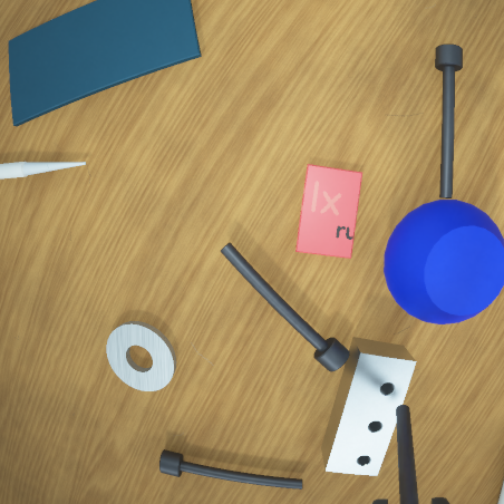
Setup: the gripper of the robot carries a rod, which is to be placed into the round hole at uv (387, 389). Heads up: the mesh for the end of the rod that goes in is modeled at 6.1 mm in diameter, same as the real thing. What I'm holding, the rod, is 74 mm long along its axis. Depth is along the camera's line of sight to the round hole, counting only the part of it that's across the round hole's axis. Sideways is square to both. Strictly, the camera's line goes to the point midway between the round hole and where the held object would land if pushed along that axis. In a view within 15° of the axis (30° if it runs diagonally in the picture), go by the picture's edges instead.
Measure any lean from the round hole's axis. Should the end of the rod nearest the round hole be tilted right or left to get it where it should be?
left
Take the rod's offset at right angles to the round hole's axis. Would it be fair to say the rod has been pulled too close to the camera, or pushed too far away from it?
pushed
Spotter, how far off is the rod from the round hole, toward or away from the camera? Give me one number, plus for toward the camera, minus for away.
-8.7 mm
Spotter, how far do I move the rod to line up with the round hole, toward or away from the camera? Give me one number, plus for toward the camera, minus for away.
+8.7 mm
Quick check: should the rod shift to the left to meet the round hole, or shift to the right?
It should shift to the left.
